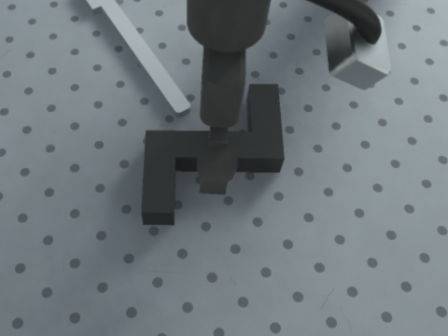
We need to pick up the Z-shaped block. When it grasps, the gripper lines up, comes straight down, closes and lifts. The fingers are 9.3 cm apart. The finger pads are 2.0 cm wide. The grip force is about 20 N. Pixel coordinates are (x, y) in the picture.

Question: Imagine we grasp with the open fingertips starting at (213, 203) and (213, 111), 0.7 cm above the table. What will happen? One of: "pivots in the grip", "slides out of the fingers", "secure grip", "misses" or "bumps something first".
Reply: secure grip
